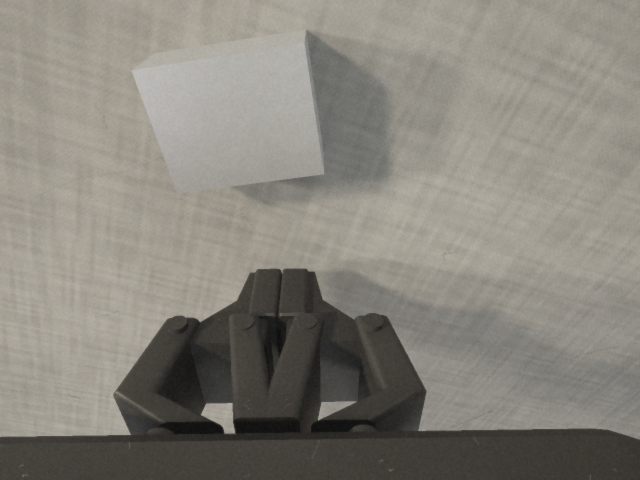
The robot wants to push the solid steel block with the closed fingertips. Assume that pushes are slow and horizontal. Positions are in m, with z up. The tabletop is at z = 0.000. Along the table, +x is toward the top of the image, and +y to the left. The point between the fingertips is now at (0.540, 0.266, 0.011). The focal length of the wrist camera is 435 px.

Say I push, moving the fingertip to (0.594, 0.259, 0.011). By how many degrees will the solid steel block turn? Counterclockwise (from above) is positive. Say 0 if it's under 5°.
47
